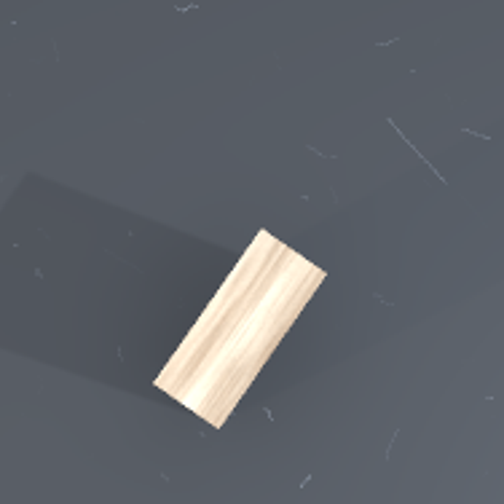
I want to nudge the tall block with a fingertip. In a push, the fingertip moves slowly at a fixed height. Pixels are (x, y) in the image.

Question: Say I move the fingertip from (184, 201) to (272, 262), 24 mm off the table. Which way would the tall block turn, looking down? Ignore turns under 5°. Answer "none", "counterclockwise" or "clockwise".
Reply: clockwise
